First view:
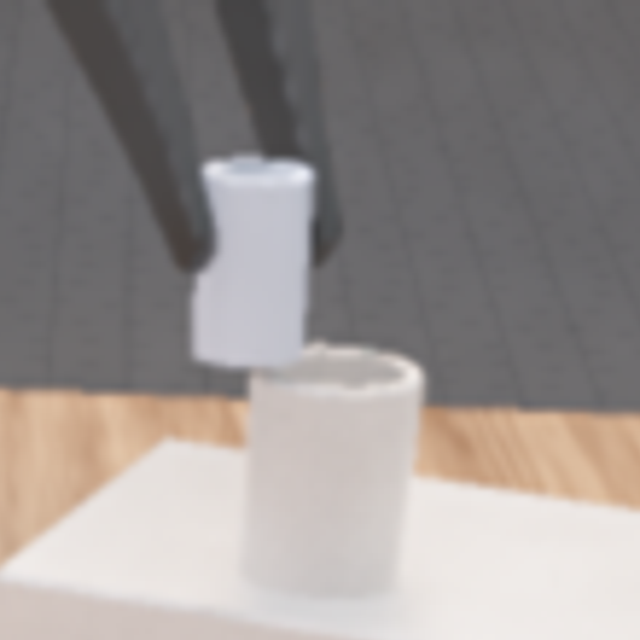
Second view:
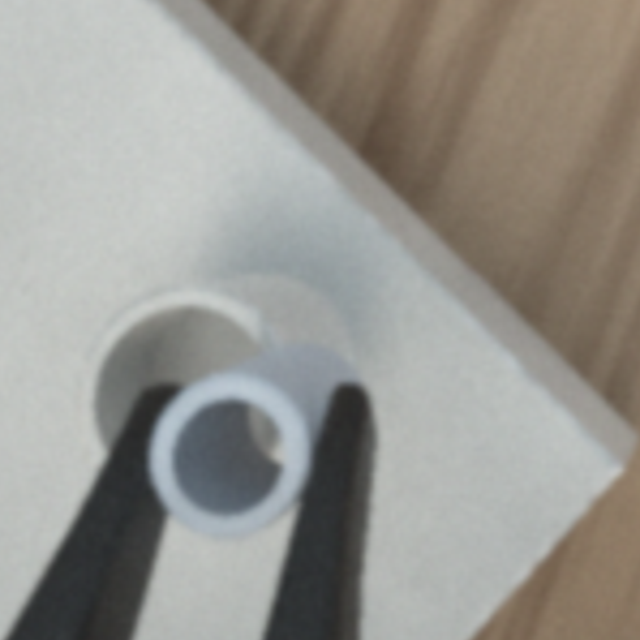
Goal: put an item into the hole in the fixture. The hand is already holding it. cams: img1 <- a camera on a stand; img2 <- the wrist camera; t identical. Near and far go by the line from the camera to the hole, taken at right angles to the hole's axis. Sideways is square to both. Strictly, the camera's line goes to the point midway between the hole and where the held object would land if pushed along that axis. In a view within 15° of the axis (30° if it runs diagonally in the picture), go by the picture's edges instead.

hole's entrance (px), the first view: [338, 369]
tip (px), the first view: [247, 354]
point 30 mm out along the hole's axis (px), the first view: [369, 36]
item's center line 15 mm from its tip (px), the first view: [256, 188]
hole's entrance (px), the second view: [181, 396]
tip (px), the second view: [298, 413]
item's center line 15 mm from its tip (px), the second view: [236, 452]
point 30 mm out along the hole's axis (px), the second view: [1, 455]
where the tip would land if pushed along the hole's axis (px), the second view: [304, 411]
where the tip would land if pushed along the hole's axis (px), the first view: [245, 372]

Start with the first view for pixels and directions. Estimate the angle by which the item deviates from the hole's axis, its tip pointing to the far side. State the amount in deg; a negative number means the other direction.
-2

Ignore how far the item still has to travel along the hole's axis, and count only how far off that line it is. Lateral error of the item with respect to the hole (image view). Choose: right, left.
Left

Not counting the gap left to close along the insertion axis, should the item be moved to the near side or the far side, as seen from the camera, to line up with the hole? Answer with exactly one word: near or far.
far

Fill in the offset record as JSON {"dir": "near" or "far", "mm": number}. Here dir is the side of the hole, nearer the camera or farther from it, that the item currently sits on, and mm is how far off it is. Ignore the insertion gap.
{"dir": "near", "mm": 3.3}
